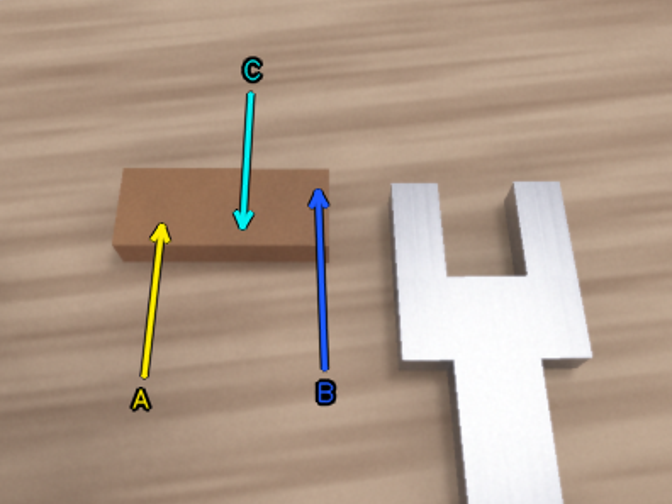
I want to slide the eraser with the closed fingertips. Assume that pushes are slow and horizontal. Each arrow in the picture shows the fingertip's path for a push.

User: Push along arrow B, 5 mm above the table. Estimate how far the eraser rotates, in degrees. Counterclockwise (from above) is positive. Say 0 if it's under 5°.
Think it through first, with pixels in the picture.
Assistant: The push goes from (324, 368) to (318, 192).
In the picture, it goes mostly up.
The center of mass is at (226, 215).
The push's line passes right of the center of mass.
Pushing up, right of the center of mass, turns it counterclockwise.
Answer: 33
